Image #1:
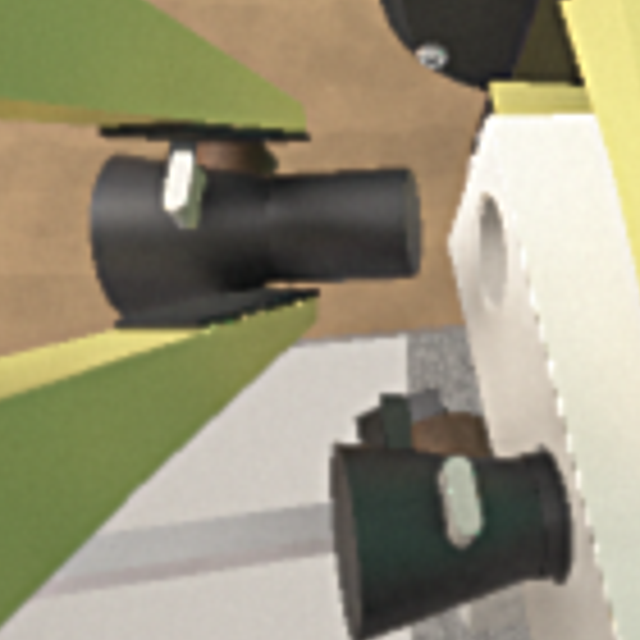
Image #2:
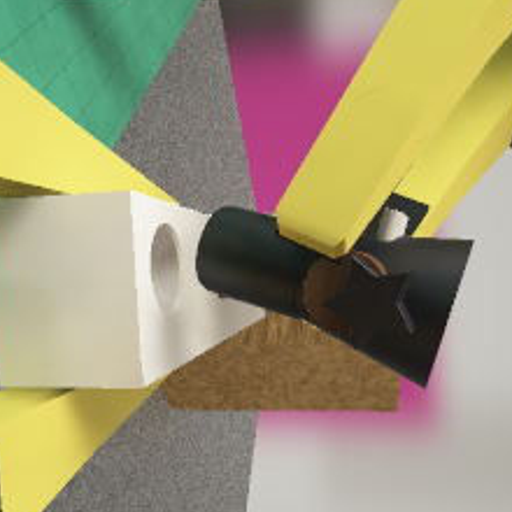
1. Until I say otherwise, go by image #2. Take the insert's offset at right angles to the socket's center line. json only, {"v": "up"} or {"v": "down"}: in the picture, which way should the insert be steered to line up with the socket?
{"v": "down"}

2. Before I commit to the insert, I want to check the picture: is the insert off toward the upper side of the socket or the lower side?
It's off toward the upper side in the picture.

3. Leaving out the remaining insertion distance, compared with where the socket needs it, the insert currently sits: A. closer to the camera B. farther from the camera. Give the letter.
A

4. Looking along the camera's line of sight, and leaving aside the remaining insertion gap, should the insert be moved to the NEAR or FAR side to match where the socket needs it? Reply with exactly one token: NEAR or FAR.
FAR

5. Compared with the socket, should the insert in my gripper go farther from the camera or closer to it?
It should go farther from the camera.

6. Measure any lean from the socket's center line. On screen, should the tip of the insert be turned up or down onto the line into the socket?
down

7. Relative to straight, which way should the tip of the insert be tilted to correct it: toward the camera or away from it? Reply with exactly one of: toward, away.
toward

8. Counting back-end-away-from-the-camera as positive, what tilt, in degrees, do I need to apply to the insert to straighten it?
12 degrees

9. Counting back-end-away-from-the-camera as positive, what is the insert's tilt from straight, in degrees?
-12 degrees
